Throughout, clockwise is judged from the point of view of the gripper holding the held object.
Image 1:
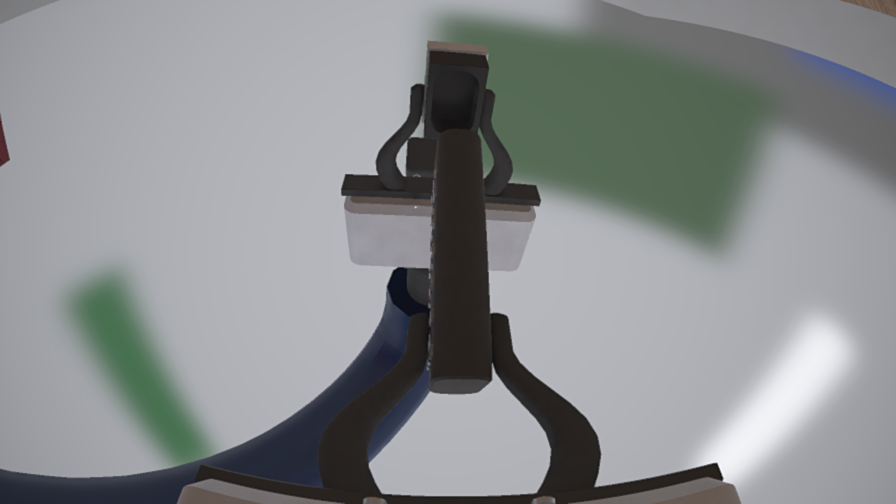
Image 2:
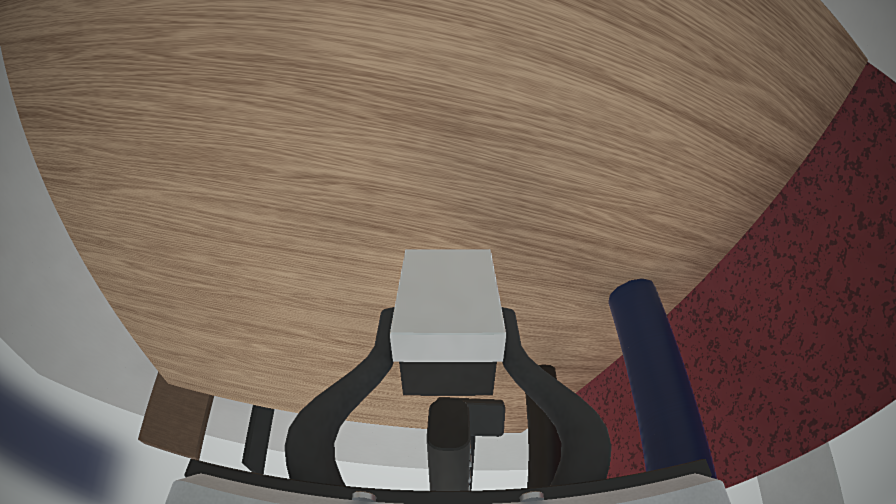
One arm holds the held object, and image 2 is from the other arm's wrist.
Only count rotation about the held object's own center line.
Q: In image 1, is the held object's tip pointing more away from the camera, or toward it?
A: away
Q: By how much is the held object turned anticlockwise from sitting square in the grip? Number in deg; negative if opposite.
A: -7
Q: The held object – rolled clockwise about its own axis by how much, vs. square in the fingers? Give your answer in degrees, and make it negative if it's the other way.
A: 7
